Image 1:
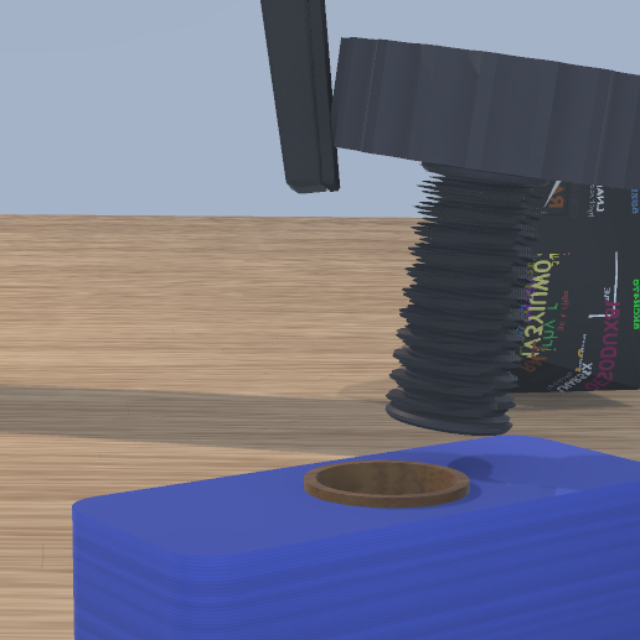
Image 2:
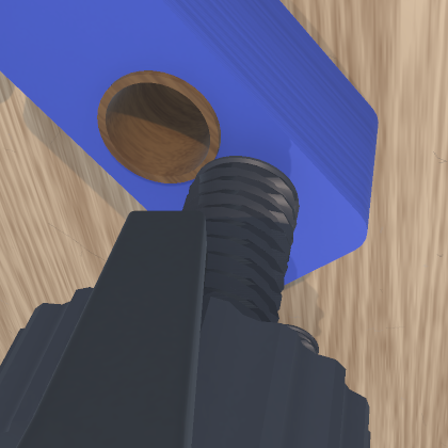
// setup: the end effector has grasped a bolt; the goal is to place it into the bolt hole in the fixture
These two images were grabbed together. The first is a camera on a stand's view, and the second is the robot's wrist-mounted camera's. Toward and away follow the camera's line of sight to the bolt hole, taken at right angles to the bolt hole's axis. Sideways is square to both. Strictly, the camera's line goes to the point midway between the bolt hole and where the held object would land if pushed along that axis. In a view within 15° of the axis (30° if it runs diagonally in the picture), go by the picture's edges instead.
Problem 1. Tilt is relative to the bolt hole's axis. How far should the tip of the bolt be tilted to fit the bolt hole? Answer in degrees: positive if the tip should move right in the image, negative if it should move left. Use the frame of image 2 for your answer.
+4.4°
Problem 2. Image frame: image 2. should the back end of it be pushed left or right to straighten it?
left
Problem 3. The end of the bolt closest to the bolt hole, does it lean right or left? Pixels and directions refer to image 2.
It leans left.
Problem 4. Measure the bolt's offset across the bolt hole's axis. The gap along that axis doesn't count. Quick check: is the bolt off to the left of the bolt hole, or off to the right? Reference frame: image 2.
It's off to the right.
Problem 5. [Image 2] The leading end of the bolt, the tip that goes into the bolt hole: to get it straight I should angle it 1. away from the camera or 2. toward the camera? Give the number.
1
